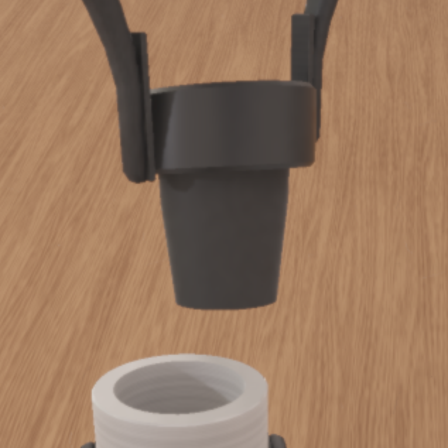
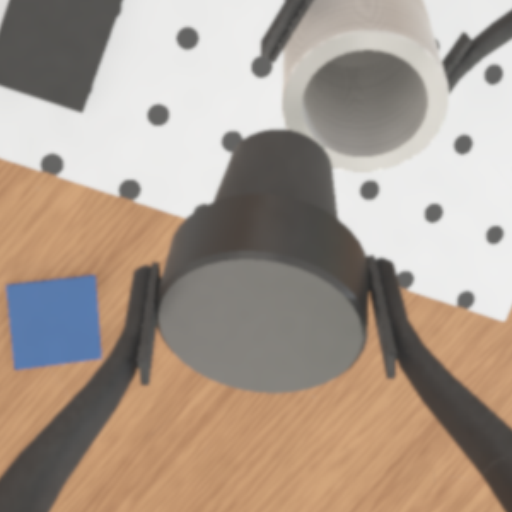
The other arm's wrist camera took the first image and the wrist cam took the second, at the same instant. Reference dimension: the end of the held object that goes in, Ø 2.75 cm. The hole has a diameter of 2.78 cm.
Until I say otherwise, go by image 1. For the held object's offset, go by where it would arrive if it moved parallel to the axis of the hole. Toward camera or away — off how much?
17.2 mm away from the camera.
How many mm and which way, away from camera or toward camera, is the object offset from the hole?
17.2 mm away from the camera.
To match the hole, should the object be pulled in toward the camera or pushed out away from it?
Pulled in
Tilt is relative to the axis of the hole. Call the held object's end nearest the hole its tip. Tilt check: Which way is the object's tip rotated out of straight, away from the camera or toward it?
The tip is rotated 6.6° toward the camera.
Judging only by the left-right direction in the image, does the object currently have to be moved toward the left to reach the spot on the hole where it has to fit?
Yes
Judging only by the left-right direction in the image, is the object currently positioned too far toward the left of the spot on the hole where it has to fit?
No
